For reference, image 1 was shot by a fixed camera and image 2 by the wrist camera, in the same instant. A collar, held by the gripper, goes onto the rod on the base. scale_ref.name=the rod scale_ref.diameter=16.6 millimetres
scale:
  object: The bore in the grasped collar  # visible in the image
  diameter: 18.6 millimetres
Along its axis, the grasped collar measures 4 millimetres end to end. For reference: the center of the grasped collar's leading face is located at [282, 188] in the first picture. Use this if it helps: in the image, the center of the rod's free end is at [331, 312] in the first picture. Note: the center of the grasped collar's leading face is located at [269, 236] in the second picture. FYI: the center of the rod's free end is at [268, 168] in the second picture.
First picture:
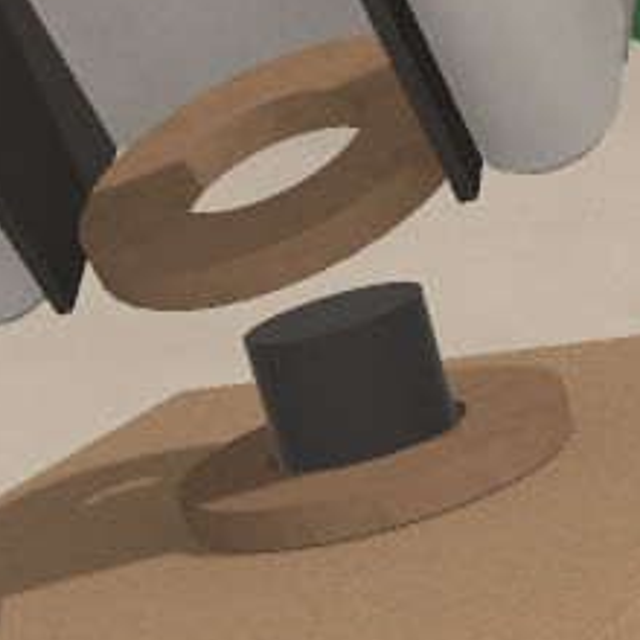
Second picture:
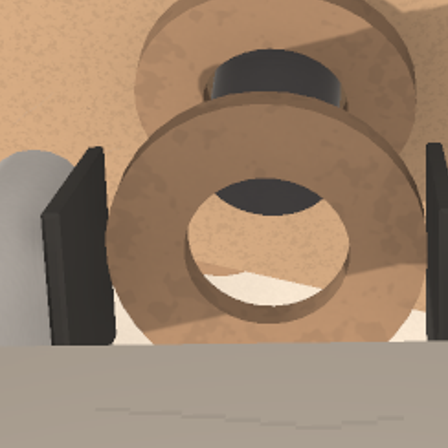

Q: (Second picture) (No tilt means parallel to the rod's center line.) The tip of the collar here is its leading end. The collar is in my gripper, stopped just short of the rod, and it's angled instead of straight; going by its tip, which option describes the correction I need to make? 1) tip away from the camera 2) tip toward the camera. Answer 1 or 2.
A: 2

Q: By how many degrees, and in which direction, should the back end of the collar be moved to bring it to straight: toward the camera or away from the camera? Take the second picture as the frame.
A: 19.1°, away from the camera

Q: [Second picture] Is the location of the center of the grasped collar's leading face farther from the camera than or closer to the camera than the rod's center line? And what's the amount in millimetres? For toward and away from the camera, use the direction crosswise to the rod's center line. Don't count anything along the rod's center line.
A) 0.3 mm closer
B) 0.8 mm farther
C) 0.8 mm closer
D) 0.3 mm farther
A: C

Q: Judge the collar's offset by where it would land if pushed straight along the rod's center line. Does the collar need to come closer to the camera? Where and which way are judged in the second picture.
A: No.

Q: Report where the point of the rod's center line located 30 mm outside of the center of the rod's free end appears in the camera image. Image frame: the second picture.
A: [247, 363]

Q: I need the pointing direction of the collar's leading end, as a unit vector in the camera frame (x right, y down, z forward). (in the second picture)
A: [-0.01, -0.41, 0.91]

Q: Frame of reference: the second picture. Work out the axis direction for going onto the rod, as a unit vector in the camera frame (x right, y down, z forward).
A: [0.02, -0.69, 0.73]

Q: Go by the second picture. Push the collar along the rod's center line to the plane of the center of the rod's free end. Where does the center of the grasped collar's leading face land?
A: [276, 164]

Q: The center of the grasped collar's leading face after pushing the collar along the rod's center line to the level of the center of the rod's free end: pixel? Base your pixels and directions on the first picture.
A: [319, 317]

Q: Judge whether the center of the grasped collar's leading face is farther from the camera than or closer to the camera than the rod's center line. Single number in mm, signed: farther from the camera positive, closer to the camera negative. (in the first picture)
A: -0.3
